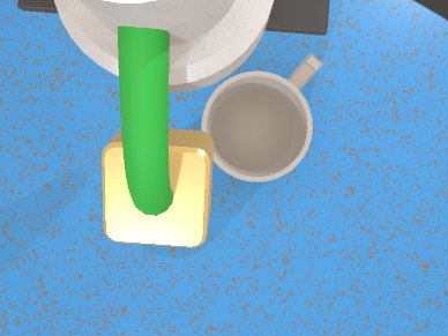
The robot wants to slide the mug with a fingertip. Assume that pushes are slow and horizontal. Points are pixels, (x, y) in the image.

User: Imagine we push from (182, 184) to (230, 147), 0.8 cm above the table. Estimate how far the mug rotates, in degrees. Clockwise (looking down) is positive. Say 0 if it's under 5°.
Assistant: 0
